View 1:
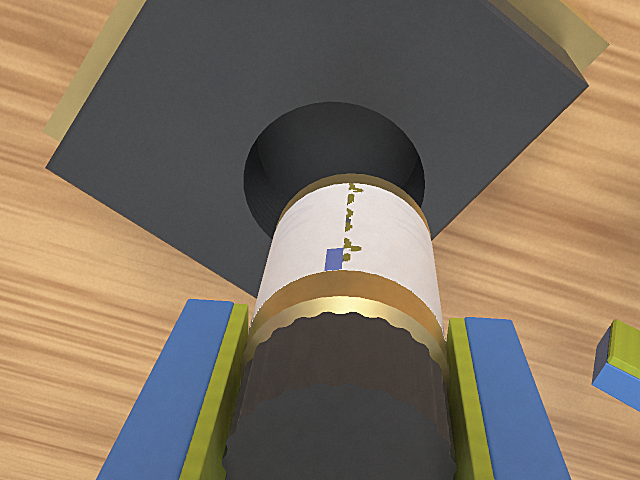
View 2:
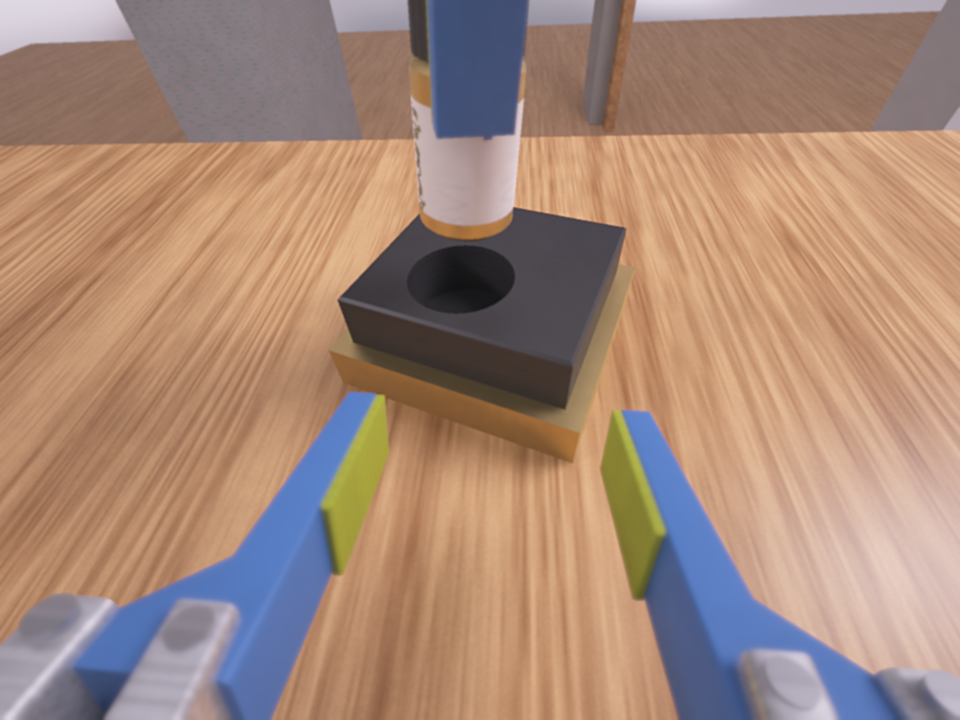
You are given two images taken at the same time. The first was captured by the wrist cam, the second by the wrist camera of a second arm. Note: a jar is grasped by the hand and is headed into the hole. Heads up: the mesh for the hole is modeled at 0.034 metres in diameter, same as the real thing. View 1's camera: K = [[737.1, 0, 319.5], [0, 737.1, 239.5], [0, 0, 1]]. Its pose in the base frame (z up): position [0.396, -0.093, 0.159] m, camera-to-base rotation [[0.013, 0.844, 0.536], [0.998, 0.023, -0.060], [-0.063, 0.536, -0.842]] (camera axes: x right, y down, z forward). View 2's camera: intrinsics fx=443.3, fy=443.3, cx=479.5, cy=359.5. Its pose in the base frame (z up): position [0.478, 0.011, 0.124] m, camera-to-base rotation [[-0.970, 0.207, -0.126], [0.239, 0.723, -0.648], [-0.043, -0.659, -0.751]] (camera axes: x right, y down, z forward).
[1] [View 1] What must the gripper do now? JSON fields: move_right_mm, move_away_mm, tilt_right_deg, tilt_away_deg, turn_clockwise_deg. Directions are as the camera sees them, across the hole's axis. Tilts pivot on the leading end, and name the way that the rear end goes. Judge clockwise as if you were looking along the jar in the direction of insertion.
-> {"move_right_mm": -4.0, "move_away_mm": 2.5, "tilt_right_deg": 0, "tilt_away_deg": 4, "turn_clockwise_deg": 0}
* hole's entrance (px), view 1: (333, 187)
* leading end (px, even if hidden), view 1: (352, 239)
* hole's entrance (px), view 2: (460, 276)
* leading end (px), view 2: (466, 220)
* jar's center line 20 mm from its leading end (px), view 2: (467, 143)
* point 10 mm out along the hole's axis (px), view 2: (458, 249)
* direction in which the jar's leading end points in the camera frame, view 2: [-0.03, 0.68, 0.74]
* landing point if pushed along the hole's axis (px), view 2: (470, 283)
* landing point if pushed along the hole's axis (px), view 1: (355, 176)
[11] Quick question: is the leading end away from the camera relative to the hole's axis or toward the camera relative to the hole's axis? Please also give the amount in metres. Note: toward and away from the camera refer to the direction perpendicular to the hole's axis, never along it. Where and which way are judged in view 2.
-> toward, 0.0037 m
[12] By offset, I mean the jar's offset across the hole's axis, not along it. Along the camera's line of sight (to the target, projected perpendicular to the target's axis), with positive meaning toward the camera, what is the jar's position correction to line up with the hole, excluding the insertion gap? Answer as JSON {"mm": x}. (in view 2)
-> {"mm": -3.7}
